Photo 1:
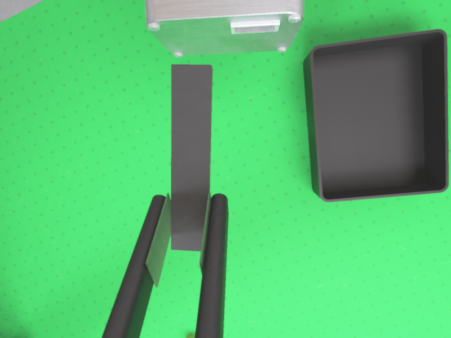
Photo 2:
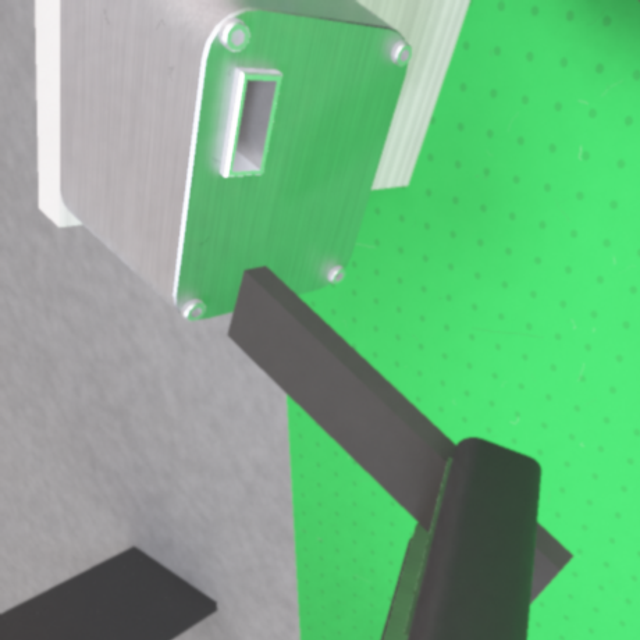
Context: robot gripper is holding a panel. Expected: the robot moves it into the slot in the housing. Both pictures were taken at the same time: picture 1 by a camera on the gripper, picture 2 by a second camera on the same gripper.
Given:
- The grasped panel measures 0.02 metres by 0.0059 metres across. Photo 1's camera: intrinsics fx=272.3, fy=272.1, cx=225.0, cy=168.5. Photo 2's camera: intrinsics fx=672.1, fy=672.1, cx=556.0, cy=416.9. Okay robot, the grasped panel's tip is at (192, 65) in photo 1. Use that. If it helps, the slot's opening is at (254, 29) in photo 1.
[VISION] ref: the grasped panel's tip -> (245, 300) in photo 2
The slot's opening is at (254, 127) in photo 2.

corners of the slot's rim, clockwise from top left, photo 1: (233, 27), (276, 25), (275, 31), (234, 33)
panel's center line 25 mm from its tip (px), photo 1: (191, 116)
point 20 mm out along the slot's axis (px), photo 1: (255, 68)
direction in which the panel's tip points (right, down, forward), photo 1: [0.03, -0.99, -0.14]
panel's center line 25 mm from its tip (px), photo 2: (317, 369)
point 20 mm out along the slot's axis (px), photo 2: (314, 176)
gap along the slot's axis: 19.7 mm
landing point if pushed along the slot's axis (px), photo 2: (191, 252)
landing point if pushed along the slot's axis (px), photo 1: (190, 24)

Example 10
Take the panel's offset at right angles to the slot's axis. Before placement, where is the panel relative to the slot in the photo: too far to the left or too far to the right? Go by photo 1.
It's too far to the left.

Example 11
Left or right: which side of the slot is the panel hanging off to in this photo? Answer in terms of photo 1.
left

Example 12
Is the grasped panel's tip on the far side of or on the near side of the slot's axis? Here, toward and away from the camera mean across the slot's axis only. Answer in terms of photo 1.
near side

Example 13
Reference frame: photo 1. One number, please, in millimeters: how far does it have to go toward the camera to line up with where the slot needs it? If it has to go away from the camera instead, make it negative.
-9.1 mm

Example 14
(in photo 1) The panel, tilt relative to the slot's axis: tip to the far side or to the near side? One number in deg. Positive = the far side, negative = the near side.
0

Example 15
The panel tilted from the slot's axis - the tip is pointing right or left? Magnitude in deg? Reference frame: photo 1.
3 degrees right

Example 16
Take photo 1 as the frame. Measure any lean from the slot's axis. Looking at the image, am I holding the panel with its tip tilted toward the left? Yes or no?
No
